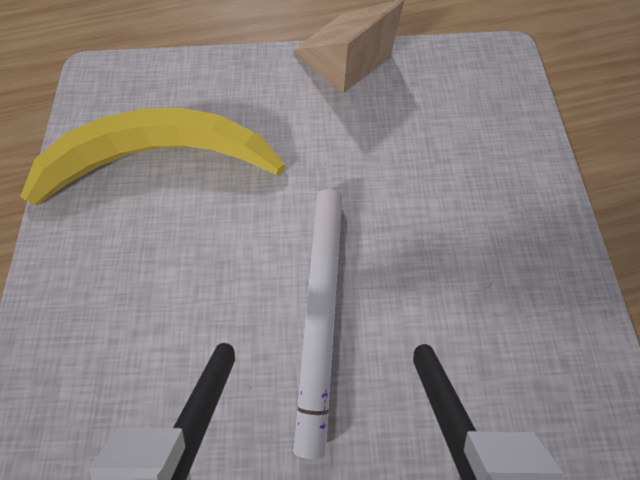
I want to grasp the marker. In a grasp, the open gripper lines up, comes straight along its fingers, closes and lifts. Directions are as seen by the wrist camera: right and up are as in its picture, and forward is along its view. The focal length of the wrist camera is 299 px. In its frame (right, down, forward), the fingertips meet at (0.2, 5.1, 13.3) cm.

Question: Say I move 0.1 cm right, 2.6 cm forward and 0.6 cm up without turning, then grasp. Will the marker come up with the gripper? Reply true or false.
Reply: false

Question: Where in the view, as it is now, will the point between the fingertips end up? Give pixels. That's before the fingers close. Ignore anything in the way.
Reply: (325, 324)

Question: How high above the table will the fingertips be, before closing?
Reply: 1.4 cm

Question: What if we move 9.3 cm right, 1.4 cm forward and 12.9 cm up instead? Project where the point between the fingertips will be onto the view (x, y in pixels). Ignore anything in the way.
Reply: (512, 81)

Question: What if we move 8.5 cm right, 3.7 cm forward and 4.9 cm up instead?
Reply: (472, 243)

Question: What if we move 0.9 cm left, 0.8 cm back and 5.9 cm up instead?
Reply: (303, 221)

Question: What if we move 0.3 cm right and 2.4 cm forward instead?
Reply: (328, 336)
